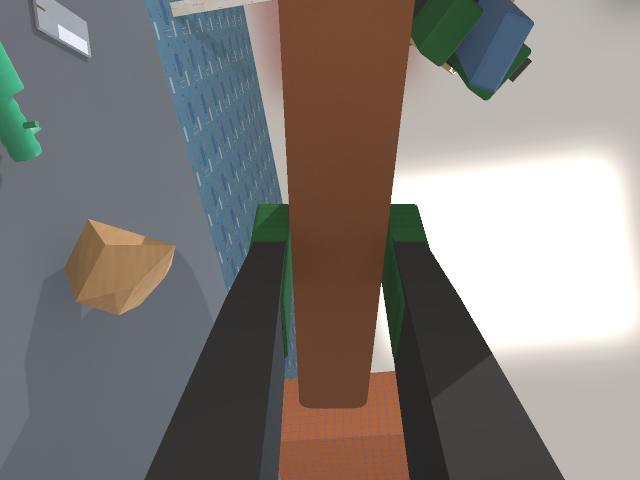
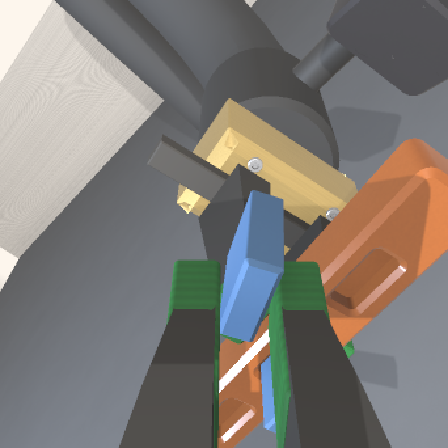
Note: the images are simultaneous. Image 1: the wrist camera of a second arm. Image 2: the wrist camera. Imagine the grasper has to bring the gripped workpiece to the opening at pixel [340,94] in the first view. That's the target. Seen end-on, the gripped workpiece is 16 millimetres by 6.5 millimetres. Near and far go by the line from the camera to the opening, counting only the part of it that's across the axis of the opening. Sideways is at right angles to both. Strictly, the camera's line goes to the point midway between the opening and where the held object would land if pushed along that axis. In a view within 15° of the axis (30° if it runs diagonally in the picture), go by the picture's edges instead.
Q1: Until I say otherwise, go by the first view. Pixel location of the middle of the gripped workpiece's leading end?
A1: [501, 55]

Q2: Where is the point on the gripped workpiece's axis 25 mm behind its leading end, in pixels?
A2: [480, 25]

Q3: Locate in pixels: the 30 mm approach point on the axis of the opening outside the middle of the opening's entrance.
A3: [336, 48]

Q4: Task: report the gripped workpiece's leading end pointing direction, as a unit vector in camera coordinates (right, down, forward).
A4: [-0.08, 0.63, -0.77]

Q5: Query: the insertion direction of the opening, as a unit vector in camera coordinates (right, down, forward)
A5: [0.00, 0.63, -0.77]

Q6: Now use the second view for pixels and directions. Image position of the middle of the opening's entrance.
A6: [365, 283]

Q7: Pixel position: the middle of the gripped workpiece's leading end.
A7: [254, 228]

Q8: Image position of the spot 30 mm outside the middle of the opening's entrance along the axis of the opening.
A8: [392, 375]

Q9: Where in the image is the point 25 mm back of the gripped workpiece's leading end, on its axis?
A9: [249, 303]

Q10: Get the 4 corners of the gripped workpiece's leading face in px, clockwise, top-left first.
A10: [254, 191], [279, 199], [255, 261], [231, 254]

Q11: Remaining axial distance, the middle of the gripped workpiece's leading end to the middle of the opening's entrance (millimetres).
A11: 12.2 mm

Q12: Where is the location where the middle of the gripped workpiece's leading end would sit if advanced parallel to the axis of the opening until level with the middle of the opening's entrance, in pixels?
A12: [252, 197]

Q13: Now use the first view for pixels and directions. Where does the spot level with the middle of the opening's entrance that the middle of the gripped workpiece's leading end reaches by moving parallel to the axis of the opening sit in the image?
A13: [520, 75]

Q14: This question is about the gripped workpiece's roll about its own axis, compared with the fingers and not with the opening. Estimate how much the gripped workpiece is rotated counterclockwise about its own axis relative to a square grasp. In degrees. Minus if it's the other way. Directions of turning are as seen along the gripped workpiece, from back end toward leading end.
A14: -16

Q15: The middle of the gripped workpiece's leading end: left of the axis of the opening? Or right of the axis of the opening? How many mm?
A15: right, 31.5 mm

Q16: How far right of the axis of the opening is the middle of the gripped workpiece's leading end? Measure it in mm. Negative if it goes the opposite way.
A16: +31.5

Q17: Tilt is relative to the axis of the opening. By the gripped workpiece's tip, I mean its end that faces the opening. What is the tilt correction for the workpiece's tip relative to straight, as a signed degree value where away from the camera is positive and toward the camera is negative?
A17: +3°

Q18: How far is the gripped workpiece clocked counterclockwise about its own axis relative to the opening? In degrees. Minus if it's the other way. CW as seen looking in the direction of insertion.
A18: +17

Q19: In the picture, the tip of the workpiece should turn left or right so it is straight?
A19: right

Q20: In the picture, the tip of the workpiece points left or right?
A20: left
